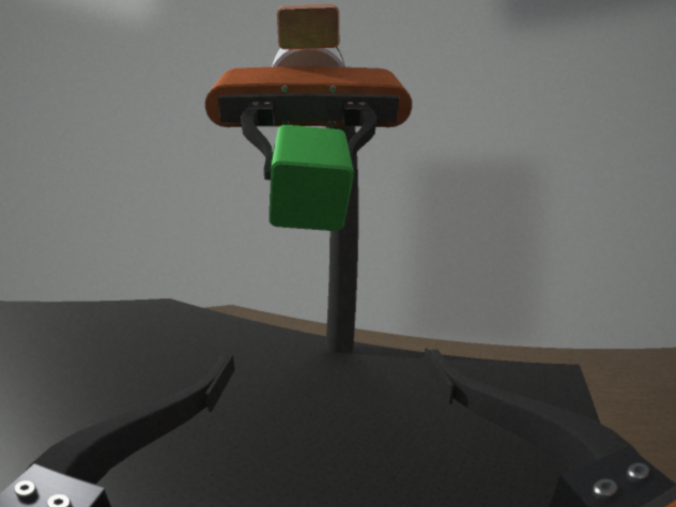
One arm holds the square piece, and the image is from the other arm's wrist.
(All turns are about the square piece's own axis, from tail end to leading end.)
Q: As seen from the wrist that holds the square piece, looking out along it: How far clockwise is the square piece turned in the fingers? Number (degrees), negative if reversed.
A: -5

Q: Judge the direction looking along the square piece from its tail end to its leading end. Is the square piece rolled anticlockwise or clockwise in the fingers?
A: anticlockwise

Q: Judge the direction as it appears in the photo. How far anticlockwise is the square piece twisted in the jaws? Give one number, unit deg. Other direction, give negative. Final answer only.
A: -5

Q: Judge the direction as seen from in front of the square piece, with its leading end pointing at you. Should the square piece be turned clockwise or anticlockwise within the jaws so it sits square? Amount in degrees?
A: 5 degrees anticlockwise
